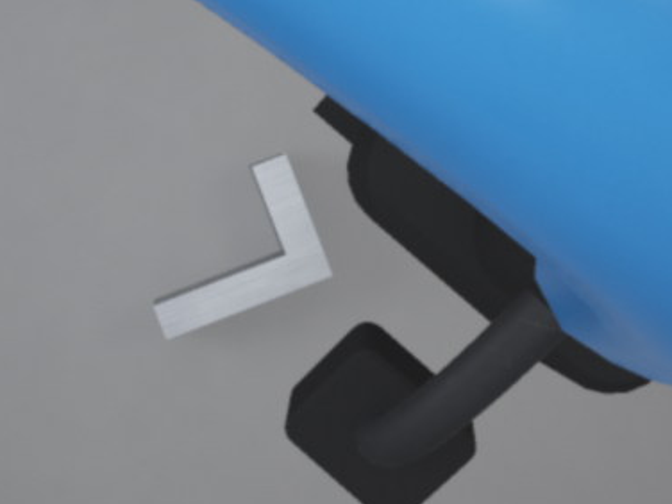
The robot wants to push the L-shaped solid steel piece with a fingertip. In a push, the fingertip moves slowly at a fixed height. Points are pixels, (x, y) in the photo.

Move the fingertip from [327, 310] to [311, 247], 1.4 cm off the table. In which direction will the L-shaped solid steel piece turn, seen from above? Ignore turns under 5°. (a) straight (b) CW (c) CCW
c
